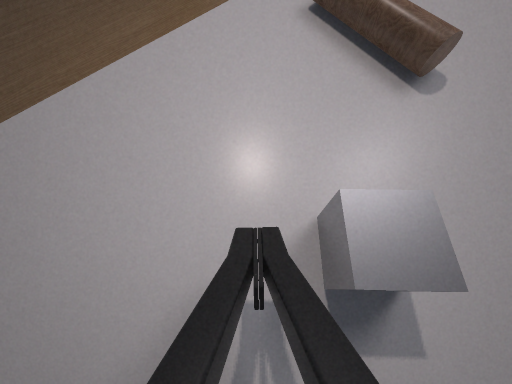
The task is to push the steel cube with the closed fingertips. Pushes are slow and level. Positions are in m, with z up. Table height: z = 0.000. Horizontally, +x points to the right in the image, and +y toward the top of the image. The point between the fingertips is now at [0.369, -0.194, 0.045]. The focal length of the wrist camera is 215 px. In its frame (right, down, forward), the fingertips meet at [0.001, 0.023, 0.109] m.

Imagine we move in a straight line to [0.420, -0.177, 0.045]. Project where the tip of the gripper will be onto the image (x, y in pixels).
[353, 206]

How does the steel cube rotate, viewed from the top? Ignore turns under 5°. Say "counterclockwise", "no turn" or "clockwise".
clockwise
